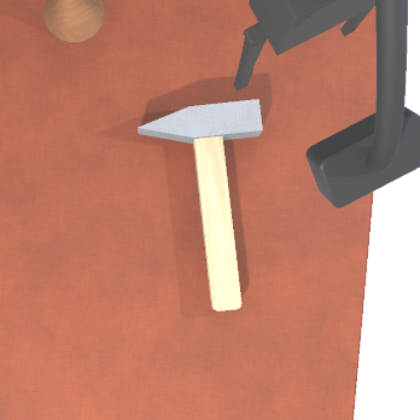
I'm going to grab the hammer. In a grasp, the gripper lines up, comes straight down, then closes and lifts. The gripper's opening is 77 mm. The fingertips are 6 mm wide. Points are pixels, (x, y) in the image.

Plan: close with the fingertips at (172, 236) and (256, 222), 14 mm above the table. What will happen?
It swings in the fingers, since they grip too far from its center of mass.
